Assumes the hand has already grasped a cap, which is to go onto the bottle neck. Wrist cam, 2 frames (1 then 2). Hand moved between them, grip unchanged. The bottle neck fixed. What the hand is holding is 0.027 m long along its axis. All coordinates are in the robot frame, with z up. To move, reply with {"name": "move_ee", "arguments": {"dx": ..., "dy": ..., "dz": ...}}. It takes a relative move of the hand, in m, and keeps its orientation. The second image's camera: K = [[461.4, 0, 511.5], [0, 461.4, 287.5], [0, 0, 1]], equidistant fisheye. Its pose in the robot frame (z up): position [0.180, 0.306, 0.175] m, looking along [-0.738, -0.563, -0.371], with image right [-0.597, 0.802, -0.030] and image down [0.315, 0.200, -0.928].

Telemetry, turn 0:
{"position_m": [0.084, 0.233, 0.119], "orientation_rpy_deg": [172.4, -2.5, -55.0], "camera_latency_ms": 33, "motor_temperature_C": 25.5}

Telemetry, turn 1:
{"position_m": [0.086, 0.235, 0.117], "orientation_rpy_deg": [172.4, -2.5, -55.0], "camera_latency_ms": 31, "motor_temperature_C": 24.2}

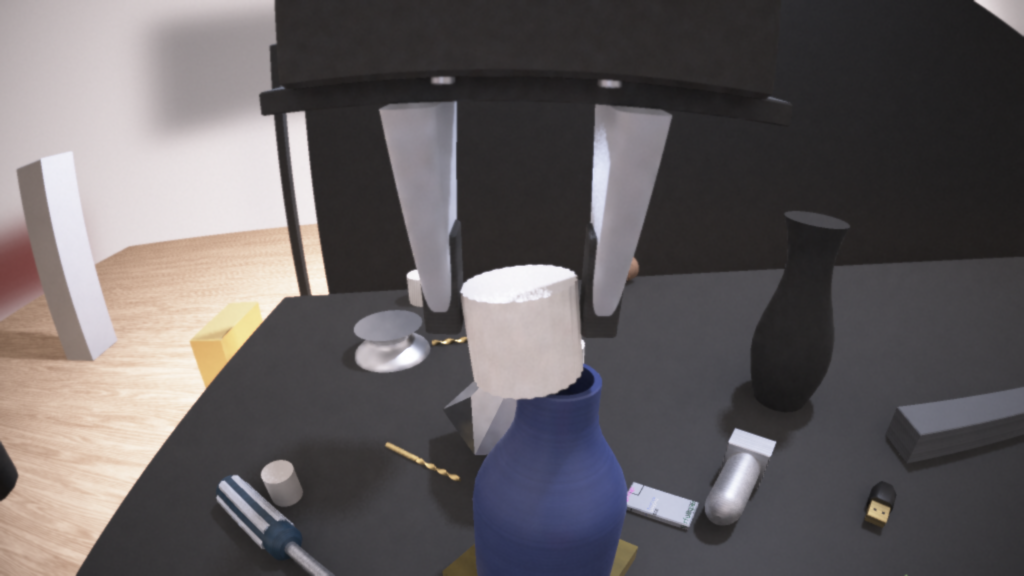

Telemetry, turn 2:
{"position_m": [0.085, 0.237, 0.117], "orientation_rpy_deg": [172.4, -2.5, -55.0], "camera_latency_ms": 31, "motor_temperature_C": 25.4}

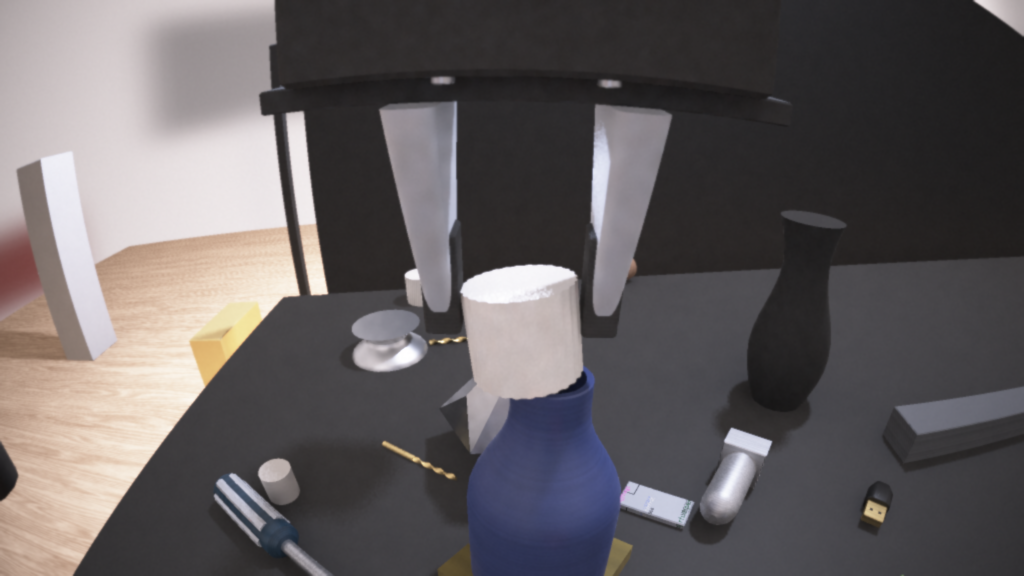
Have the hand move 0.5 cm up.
{"name": "move_ee", "arguments": {"dx": 0.000, "dy": 0.000, "dz": 0.005}}
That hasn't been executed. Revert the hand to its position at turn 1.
{"name": "move_ee", "arguments": {"dx": 0.001, "dy": -0.002, "dz": 0.000}}
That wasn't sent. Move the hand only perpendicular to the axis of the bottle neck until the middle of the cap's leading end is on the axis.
{"name": "move_ee", "arguments": {"dx": -0.005, "dy": 0.006, "dz": 0.000}}
